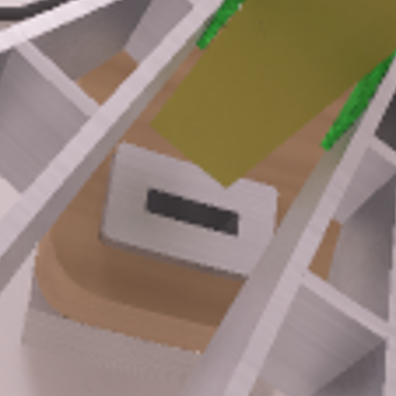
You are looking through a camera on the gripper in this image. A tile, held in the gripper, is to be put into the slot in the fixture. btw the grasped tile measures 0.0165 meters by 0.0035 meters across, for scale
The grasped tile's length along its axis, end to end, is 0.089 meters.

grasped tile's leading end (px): x=192, y=150
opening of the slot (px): x=192, y=212
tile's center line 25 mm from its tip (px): x=231, y=110
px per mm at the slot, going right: 5.6
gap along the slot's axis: 15.8 mm

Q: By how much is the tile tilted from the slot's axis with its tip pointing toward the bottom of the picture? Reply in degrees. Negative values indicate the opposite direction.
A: 1.6

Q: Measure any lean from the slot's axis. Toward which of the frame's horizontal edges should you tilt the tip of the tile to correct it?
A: Toward the top edge

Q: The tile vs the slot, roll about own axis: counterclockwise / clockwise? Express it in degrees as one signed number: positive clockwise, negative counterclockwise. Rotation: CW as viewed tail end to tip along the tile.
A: 24.8

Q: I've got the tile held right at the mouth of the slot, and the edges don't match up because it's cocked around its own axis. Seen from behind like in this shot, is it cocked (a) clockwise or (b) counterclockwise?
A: a

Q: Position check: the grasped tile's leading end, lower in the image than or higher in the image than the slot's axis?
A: higher

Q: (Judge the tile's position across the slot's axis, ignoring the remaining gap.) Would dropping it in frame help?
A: Yes
